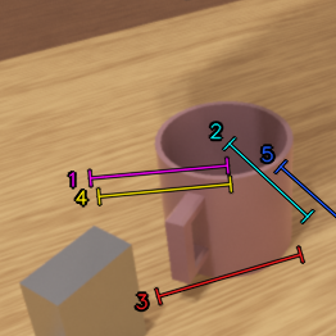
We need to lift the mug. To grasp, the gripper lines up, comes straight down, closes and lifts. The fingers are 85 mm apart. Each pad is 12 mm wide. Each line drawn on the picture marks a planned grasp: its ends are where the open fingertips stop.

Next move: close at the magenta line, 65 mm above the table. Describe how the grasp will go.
It's held firmly, and lifts cleanly.
